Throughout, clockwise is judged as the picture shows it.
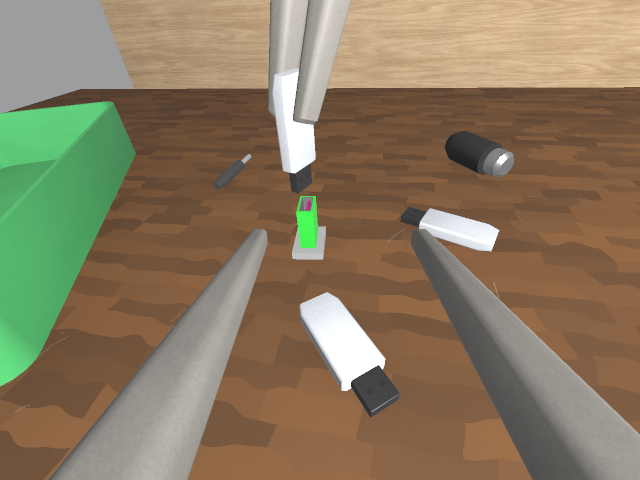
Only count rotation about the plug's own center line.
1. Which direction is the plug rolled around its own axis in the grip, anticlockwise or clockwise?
Anticlockwise
